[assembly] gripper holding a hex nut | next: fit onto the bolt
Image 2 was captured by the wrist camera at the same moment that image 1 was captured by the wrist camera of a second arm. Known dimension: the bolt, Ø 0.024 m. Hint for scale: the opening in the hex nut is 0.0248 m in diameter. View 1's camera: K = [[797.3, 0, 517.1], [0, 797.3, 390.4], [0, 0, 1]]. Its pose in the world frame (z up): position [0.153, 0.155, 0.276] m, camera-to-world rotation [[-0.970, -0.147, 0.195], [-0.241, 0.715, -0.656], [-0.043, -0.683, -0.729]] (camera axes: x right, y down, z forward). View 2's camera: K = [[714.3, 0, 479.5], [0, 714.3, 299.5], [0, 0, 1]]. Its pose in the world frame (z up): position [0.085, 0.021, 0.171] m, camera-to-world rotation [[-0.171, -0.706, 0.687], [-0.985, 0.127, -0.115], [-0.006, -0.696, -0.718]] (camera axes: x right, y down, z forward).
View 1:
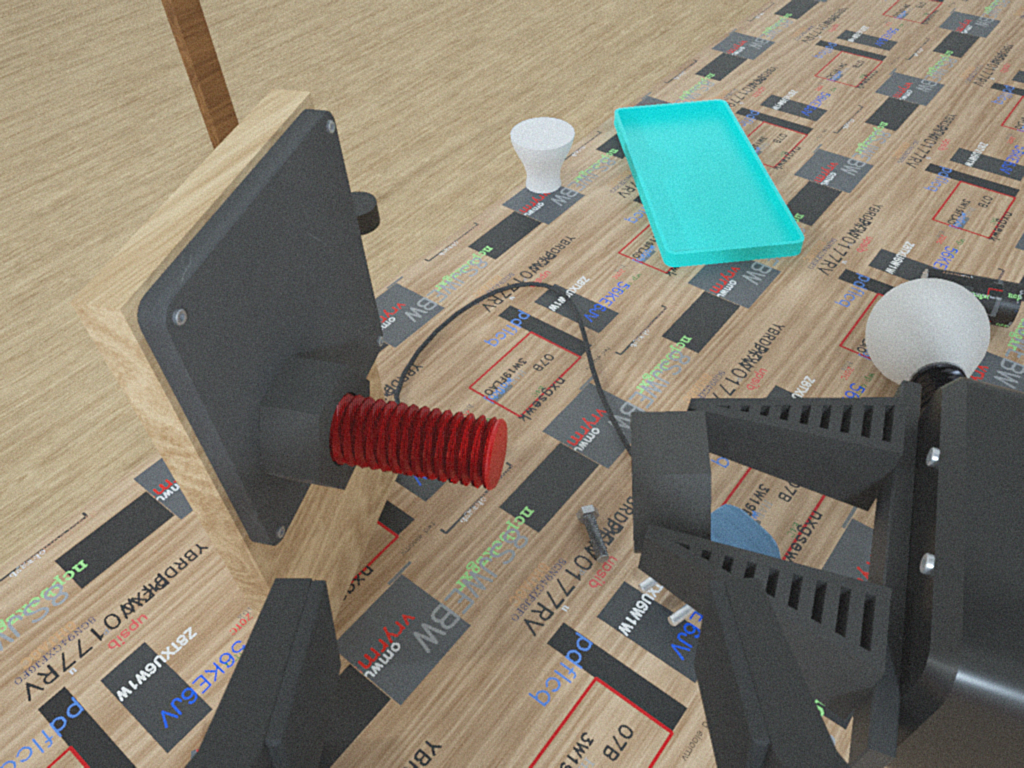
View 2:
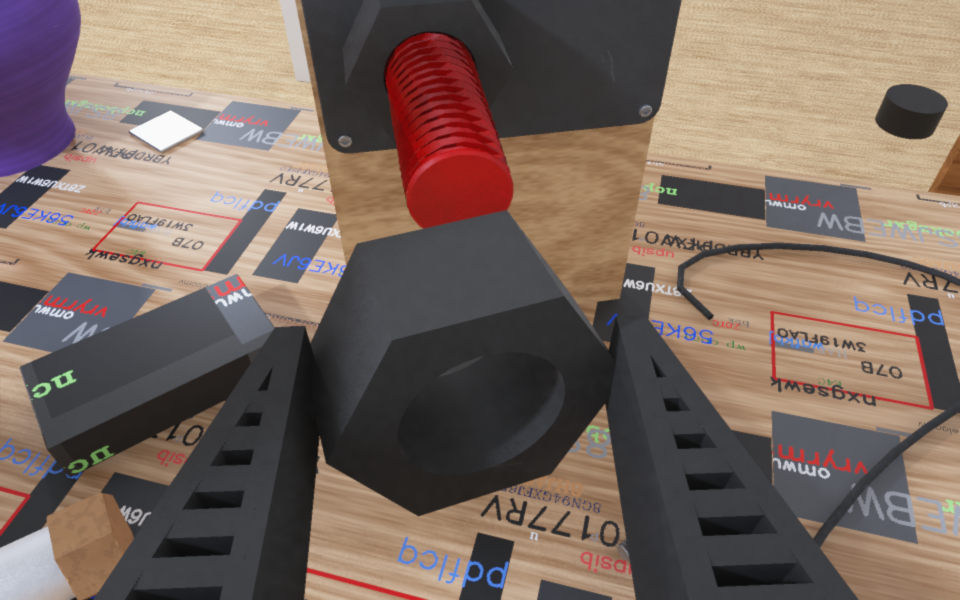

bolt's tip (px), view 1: [498, 454]
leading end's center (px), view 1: [632, 484]
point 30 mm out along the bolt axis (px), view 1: [592, 470]
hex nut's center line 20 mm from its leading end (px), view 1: [702, 484]
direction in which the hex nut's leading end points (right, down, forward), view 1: [-0.99, 0.02, 0.14]
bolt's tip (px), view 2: [461, 198]
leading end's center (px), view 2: [441, 323]
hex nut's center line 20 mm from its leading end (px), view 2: [482, 415]
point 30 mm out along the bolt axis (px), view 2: [486, 297]
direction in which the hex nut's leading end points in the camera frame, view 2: [-0.33, -0.62, 0.71]
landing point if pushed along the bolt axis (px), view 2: [412, 166]
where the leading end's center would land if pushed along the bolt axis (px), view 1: [488, 460]
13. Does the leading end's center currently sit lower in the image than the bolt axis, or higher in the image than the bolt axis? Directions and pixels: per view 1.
lower
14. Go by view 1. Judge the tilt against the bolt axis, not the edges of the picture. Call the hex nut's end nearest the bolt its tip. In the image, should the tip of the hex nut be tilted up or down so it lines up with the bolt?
up
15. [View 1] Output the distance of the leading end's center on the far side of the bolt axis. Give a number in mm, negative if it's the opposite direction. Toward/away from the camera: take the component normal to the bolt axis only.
-13
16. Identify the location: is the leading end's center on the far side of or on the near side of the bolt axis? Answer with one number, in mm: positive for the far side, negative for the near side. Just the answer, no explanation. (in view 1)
-13
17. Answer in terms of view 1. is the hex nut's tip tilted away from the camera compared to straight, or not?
no
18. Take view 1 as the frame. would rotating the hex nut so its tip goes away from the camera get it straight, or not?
yes
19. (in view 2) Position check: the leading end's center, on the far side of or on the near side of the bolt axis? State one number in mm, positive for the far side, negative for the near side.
-10
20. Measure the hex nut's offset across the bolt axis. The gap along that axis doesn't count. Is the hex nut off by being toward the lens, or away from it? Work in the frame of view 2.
Toward the lens, 10 mm.
